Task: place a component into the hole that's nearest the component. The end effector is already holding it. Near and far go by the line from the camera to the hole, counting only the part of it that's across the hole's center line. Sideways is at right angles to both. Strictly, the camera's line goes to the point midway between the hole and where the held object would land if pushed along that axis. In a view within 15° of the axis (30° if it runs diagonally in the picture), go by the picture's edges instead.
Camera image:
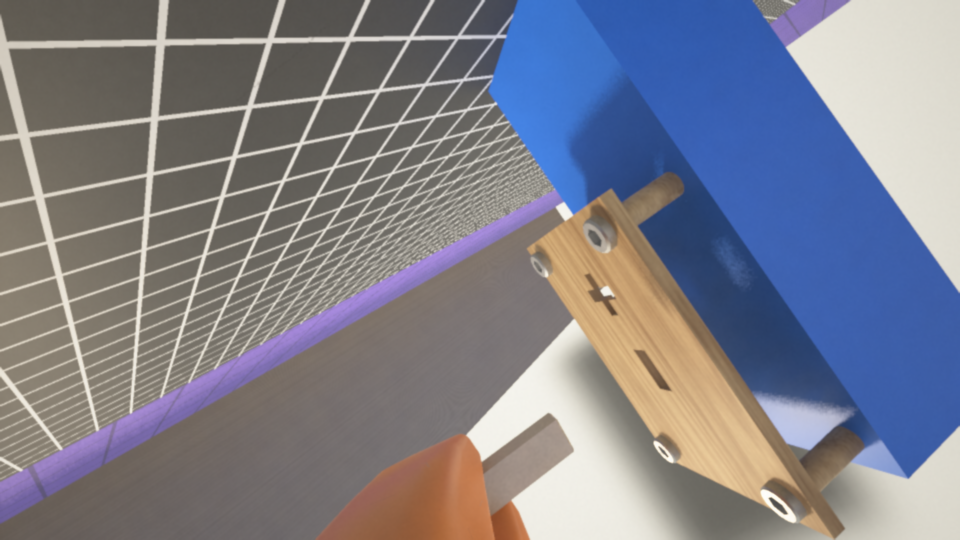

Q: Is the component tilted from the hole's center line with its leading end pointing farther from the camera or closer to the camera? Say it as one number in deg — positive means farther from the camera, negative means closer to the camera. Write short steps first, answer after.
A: If it were straight, the component would be seen about 82° from end-on
It's seen about 81° from end-on
Its tail end leans 82 - 81 = 1° closer to the camera, so its leading end points farther from the camera
So: 1
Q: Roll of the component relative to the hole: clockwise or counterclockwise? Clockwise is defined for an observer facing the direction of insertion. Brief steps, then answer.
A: Across its leading end, its midline runs from [553, 415] to [571, 446]
Matched to the hole, that would run from [550, 412] to [574, 449]
So it's rolled about 18° clockwise
So: clockwise
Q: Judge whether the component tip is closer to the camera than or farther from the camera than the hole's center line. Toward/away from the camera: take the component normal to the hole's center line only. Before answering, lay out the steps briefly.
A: Leading end at [562, 430], hole at [652, 370]
Gap along the axis ≈ 22.4 mm
Pushed straight in, it lands at [641, 368]
Its miss has a component of 7.2 px farther from the camera
Scale that way ≈ 1.67 px/mm
Offset = 7.2 / 1.67 = 4.3 mm
So: farther
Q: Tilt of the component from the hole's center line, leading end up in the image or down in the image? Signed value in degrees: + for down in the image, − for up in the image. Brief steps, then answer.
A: Leading end at [562, 430]
10 mm back along its center line: [524, 459]
If it were straight, that would be at [524, 460]
The difference has a component of 1.1 px up in the image
At about 5.23 px/mm, that's 1.1 / 5.23 = 0.2 mm
Its tail end leans asin(0.2 / 10) = 1° that way, so its leading end points down in the image
So: 1
